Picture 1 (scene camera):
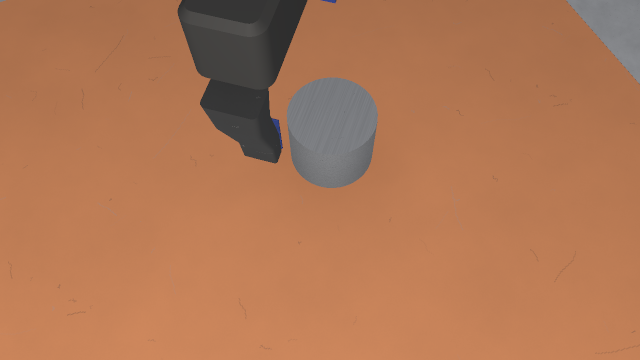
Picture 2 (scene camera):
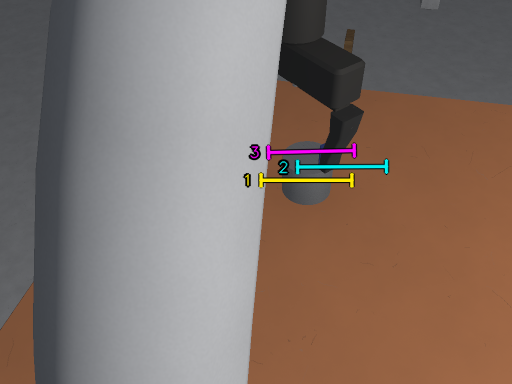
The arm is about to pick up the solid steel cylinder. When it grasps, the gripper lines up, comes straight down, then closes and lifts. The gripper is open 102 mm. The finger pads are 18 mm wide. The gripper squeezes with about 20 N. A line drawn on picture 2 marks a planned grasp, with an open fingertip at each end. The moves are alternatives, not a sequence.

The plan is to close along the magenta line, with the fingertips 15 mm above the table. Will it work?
No

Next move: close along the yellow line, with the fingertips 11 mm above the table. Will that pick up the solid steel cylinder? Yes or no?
Yes

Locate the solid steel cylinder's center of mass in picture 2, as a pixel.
(307, 172)
